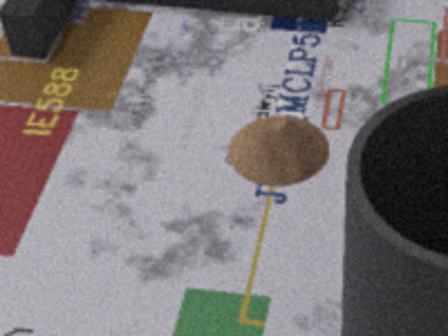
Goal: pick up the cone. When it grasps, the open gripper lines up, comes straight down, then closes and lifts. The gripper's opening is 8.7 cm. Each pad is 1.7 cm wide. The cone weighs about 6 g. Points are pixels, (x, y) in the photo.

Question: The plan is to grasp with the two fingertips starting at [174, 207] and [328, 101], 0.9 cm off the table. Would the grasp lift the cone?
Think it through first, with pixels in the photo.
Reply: Way in: clear.
The fingers overlap it by 0.8 cm from their tips.
They meet a corner or a slope.
That's too steep for friction to hold.
Answer: No
